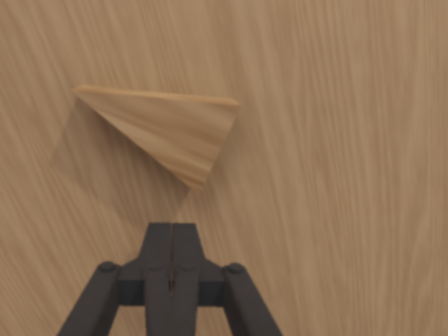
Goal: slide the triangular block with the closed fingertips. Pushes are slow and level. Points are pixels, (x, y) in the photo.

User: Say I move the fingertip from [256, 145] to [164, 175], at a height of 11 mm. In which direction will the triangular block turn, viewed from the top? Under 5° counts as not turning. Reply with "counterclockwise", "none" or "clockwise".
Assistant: clockwise
